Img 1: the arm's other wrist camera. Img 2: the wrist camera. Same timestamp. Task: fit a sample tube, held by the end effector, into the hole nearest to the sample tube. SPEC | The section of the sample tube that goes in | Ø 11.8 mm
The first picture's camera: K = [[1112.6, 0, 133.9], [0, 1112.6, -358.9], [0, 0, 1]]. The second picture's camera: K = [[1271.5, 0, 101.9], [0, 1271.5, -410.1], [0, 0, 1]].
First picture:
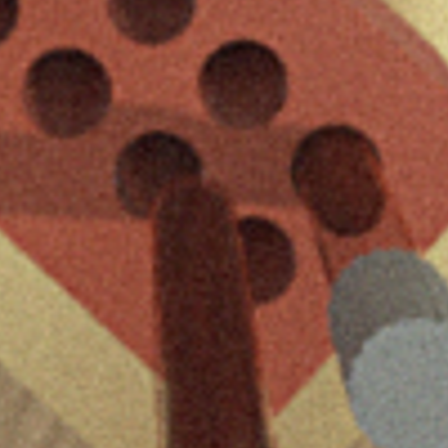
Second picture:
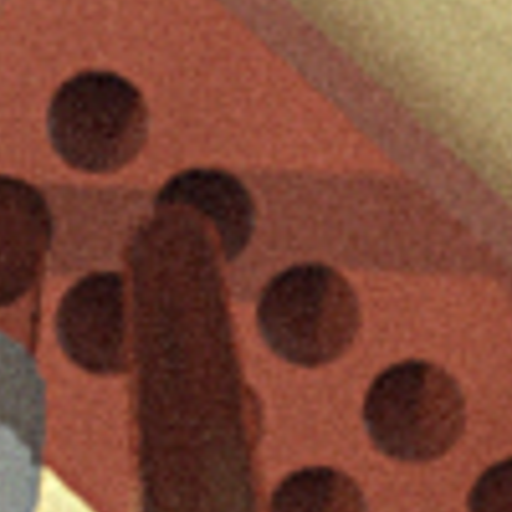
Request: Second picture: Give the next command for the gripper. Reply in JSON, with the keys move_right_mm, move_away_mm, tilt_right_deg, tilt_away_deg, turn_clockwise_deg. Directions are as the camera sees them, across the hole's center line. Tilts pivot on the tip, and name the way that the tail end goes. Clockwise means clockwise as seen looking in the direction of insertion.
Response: {"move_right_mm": 4.3, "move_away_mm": 1.4, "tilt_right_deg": 0, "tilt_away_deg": 0, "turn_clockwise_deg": 0}
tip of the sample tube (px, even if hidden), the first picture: (193, 214)
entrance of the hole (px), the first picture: (159, 176)
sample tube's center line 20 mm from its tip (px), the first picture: (202, 301)
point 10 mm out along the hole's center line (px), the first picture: (160, 212)
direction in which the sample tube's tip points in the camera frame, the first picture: [0.00, 0.00, 1.00]
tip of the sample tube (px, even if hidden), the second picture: (171, 247)
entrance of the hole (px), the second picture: (203, 218)
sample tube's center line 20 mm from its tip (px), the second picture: (182, 347)
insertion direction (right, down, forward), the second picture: [0.00, 0.00, 1.00]
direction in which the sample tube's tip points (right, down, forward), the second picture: [0.00, 0.00, 1.00]
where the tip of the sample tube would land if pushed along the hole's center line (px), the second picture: (167, 211)
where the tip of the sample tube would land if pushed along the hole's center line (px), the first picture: (190, 182)
